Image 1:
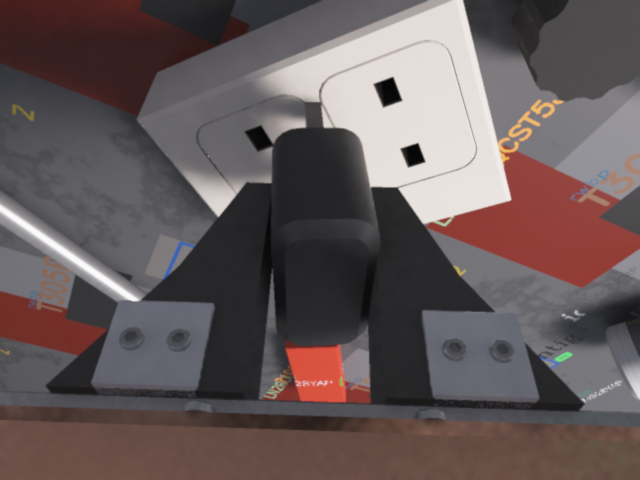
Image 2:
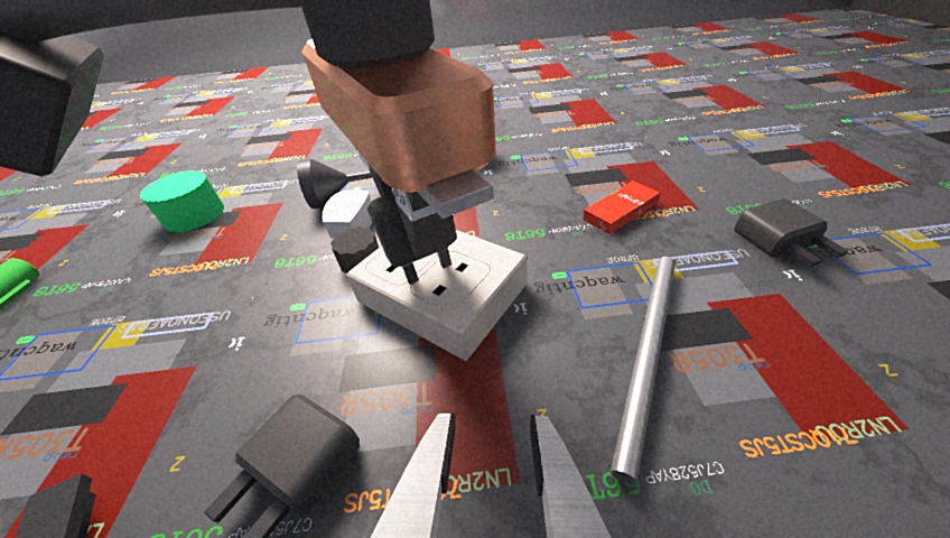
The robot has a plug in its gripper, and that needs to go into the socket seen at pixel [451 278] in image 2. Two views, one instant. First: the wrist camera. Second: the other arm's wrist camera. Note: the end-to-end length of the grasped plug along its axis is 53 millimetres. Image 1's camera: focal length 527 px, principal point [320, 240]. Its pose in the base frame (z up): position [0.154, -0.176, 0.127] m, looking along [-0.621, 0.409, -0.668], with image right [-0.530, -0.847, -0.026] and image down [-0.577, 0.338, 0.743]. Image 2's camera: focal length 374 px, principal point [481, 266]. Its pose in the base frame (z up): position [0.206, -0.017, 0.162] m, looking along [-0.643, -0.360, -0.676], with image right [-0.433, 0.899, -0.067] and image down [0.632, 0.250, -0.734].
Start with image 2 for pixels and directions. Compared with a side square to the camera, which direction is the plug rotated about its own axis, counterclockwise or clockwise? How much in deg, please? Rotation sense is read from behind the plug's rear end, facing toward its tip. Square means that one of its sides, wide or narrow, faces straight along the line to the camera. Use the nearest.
counterclockwise, 14°
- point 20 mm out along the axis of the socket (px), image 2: [446, 252]
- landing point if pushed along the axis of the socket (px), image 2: [430, 274]

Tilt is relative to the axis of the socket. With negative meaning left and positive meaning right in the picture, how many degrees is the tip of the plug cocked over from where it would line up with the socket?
4°
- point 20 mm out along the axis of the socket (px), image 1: [271, 216]
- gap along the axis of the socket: 1 mm
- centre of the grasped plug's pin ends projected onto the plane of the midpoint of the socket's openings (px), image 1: [312, 144]
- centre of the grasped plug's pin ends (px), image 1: [312, 146]
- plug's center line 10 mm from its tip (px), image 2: [426, 260]

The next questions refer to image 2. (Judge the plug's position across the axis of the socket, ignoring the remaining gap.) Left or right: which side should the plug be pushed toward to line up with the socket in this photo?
right

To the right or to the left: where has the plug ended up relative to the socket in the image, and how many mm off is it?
To the left, 11 mm

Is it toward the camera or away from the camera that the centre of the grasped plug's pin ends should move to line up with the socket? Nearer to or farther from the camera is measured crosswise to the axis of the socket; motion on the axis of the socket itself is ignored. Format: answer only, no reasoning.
toward

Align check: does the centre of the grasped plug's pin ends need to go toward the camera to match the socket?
yes

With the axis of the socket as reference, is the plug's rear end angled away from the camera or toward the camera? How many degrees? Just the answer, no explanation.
away, 4°

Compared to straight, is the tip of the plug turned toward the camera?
Yes
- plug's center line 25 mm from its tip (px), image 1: [317, 207]

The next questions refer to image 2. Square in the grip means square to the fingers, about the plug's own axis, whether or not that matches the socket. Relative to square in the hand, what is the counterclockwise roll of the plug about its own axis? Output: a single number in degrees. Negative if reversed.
0
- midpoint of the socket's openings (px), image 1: [277, 167]

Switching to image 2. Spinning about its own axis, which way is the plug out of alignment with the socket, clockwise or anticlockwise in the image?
It's out clockwise.
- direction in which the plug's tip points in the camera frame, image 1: [-0.06, -0.72, 0.70]
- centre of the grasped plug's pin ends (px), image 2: [430, 273]
